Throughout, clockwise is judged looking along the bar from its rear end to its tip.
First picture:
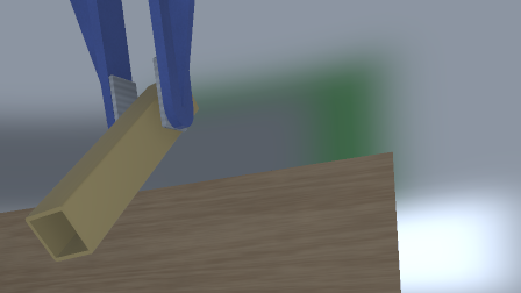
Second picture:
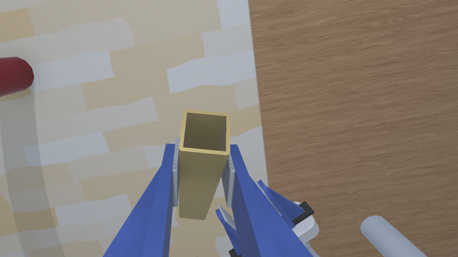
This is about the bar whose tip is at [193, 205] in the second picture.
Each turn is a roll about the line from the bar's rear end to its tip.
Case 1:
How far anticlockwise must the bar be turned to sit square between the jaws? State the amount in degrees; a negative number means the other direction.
5
